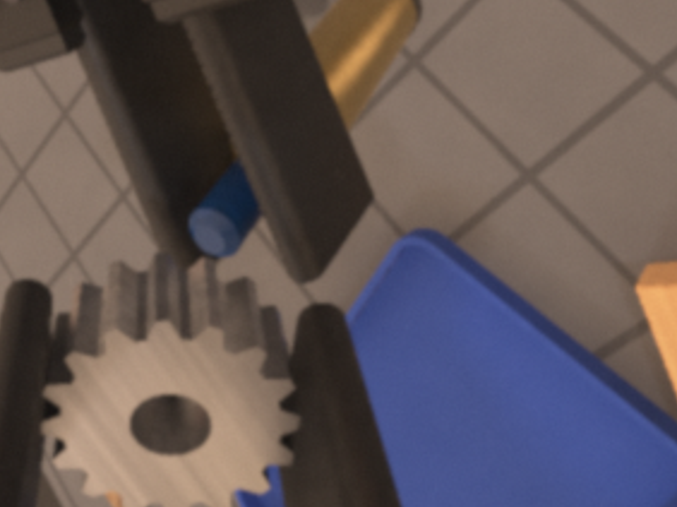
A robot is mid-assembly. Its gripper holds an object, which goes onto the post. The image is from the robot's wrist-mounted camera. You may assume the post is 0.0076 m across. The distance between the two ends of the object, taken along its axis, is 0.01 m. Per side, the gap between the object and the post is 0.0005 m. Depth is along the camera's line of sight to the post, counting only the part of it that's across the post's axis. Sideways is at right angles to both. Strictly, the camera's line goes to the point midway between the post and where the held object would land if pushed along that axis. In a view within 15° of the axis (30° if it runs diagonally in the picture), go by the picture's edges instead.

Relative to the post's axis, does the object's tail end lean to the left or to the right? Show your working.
Leading end at x=168, y=349
10 mm back along its center line: x=170, y=426
If it were straight, that would be at x=121, y=417
The difference has a component of 44.7 px to the right
At about 10.32 px/mm, that's 44.7 / 10.32 = 4.3 mm
Its tail end leans asin(4.3 / 10) = 25° that way, so its leading end points to the left
Answer: Right
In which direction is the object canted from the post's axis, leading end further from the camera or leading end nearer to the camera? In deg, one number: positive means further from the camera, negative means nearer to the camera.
17
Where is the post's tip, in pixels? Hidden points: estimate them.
x=209, y=240
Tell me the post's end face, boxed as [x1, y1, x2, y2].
[194, 225, 224, 254]
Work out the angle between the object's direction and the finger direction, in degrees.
0 deg
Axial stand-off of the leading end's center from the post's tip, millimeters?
17.7 mm
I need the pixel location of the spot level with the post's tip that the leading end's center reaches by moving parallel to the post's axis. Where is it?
x=235, y=252
